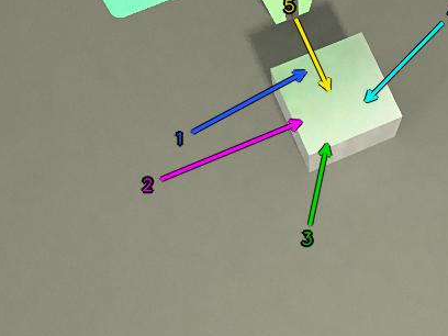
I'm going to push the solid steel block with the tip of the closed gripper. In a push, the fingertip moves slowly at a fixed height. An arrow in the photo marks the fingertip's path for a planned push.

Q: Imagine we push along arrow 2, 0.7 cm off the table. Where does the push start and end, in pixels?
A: From (161, 179) to (299, 122)

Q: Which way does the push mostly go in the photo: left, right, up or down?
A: right

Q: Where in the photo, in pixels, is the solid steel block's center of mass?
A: (334, 103)

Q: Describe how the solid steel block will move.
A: It slides along with almost no turn.
